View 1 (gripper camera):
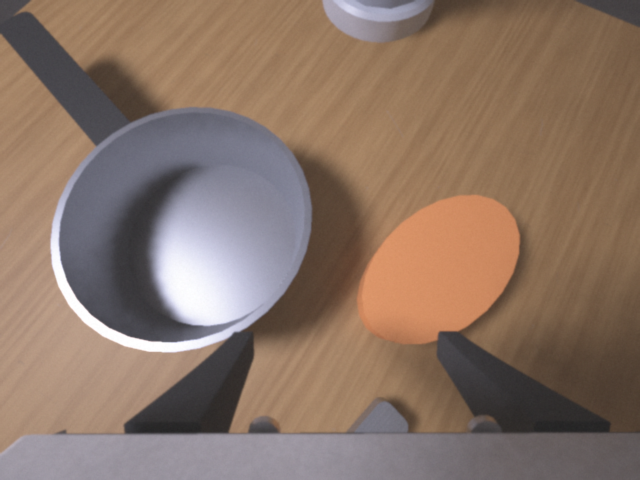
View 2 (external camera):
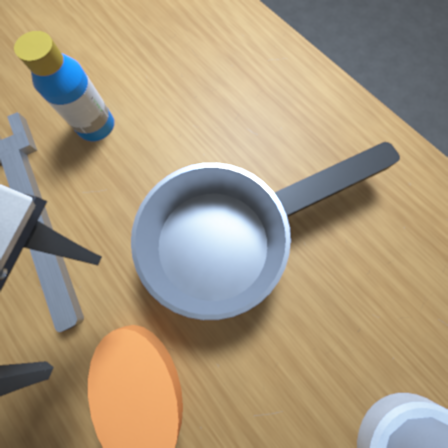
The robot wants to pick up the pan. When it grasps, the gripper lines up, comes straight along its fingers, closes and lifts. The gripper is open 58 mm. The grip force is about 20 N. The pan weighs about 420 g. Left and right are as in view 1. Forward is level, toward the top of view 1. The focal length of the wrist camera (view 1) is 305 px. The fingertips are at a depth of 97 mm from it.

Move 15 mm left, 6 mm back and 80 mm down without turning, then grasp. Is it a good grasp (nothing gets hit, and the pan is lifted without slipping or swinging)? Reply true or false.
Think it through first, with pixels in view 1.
Open fingertips: (255, 347) and (358, 347)
Their height above the table: 6 mm
Way in: clear.
Between the pads: nothing. They close 13 mm to the side of it.
Answer: false
